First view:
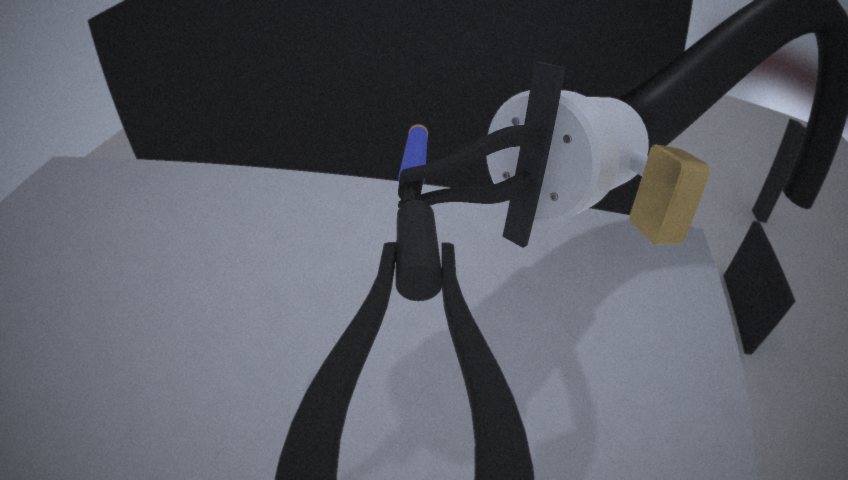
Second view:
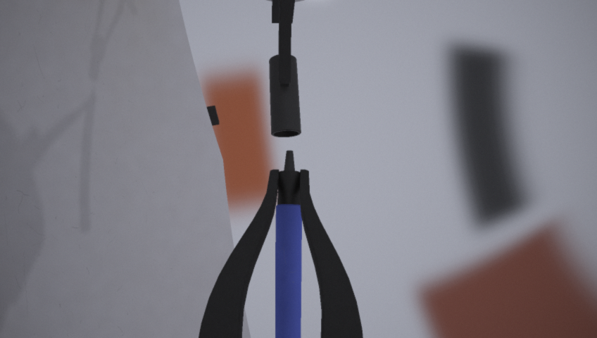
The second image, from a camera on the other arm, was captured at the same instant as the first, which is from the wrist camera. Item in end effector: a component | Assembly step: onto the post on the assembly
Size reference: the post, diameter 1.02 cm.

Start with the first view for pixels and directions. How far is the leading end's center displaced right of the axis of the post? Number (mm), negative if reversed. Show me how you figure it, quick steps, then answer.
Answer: Leading end at [415, 215], post at [407, 202]
Gap along the axis ≈ 7.0 mm
Pushed straight on, it lands at [416, 207]
Its miss has a component of 8.9 px right
Scale that way ≈ 2.69 px/mm
Offset = 8.9 / 2.69 = 3.3 mm
Final answer: 3.3
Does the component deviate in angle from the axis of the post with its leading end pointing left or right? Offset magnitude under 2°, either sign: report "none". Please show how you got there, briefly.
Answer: Leading end at [415, 215]
30 mm back along its center line: [418, 268]
If it were straight, that would be at [410, 262]
The difference has a component of 8.3 px right
At about 3.42 px/mm, that's 8.3 / 3.42 = 2.4 mm
Its rear end leans asin(2.4 / 30) = 5° that way, so its leading end points left
Final answer: Left
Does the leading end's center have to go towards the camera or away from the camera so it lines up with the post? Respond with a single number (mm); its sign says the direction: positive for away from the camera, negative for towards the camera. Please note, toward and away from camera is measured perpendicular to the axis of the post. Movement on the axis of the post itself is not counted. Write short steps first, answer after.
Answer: The first view: leading end at [415, 215], post at [407, 202]
The second view: leading end at [286, 134], post at [289, 151]
Let g be the gap along the axis, d the offset away from the first view's camera, and s the offset to the right in the first view
s ≈ 3.3 mm
In the first view it looks 4.2 mm out along the axis: 0.43 g + 0.9 d - 0.02 s = 4.2
In the second view it looks 7.6 mm out along the axis: 0.97 g - 0.02 d + 0.26 s = 7.6
Solving: g = 7.0 mm, d = 1.4 mm
Final answer: -1.4
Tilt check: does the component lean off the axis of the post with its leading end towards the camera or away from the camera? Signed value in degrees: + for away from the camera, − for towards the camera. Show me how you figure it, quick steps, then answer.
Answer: If it were straight, the component would be seen about 27° from end-on
It's seen about 31° from end-on
Its rear end leans 31 - 27 = 4° away from the camera, so its leading end points towards the camera
Final answer: -4
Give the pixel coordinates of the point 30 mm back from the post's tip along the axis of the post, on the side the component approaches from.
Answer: [401, 244]
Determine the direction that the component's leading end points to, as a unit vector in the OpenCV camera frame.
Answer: [-0.05, -0.57, 0.82]
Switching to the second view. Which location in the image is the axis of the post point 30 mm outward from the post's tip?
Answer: [290, 91]
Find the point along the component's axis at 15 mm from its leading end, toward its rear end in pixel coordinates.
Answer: [284, 102]
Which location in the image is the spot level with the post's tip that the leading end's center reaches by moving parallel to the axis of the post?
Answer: [285, 149]
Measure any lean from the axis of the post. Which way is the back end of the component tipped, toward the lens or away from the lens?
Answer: Toward the lens
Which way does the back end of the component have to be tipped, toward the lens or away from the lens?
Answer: Away from the lens
